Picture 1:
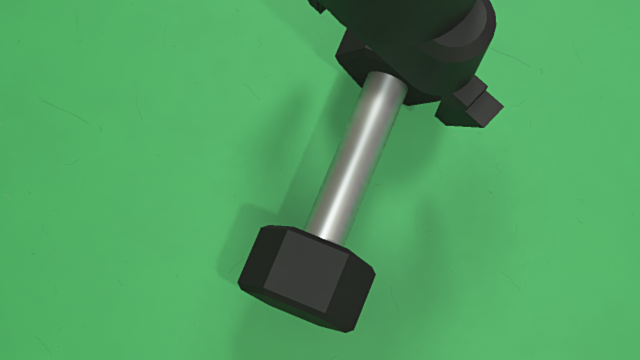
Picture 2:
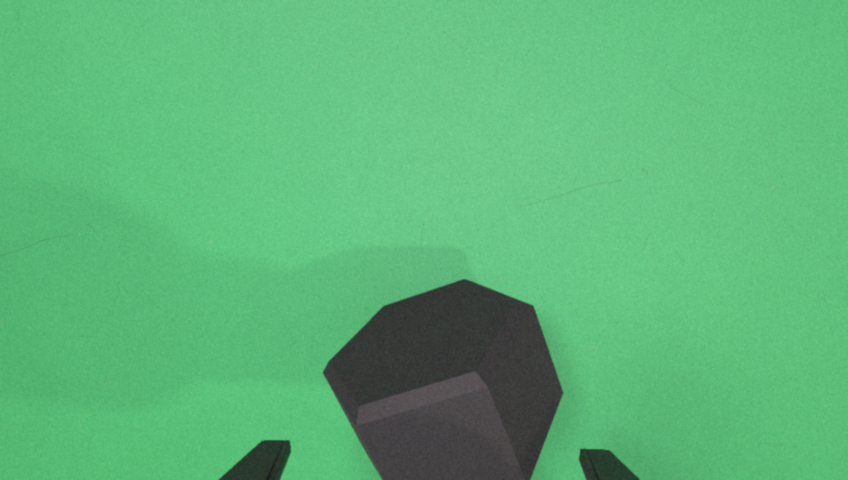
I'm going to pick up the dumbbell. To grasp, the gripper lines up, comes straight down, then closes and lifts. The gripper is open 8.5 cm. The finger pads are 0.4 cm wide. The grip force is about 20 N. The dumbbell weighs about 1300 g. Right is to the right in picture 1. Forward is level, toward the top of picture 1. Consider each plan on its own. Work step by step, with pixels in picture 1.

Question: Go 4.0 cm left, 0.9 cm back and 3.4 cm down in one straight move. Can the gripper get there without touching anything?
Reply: Path of the gripper's tip: (379, 62) to (306, 96)
Height above the table: 3.9 cm to 0.5 cm
After 3.0 cm, a finger hits the dumbbell at (391, 129).
Answer: No

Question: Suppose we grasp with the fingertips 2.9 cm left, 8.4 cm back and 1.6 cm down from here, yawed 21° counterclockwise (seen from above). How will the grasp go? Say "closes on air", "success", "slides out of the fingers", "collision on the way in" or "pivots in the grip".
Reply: Open fingertips: (255, 189) and (399, 248)
Their height above the table: 2.3 cm
Way in: clear.
The fingers overlap it by 1.8 cm from their tips.
Width at the pads: 2.3 cm
Once gripped, the pads press on it head-on.
Weight: about 1300 g
Center of mass: (354, 162), 3.4 cm horizontally from the middle of where it's gripped
That's more twist than the pads can resist.
Answer: pivots in the grip
